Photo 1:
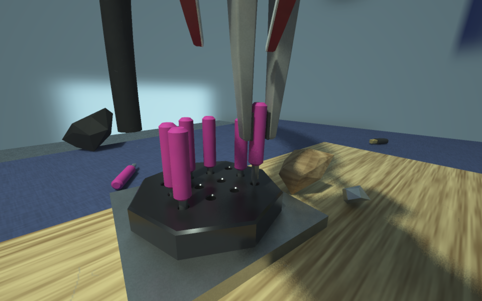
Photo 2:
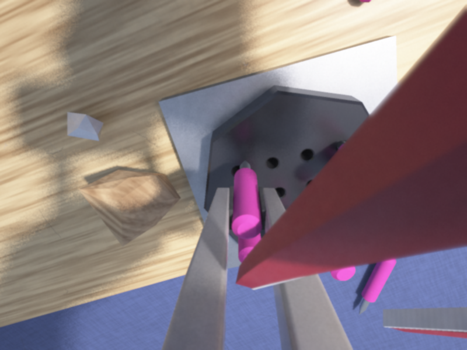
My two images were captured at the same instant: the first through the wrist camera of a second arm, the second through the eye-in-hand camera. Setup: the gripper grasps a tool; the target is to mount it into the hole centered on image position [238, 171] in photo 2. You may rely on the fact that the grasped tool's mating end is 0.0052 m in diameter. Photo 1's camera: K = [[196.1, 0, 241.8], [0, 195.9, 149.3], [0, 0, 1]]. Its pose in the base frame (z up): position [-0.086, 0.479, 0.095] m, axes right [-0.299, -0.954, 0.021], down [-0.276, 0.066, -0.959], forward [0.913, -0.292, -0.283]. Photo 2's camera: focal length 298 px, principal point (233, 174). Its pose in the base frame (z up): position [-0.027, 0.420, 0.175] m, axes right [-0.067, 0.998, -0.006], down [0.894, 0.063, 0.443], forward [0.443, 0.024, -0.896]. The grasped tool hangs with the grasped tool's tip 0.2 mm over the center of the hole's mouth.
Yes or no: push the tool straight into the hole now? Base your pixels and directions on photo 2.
No. Shift the tool 3.8 mm left and 6.4 mm to the far side. Then push it straight in.

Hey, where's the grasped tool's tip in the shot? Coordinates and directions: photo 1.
(254, 187)

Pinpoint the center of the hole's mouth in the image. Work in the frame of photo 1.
(254, 183)

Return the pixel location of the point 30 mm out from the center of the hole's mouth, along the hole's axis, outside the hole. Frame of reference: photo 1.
(256, 146)

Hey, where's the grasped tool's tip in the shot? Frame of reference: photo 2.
(245, 161)

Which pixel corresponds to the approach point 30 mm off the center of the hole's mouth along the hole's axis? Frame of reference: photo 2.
(239, 200)

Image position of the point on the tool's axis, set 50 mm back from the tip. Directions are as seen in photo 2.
(246, 211)

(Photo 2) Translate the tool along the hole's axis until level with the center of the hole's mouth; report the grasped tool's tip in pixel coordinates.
(245, 160)

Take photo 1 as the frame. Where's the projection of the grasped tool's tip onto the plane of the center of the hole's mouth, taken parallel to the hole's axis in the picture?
(254, 187)
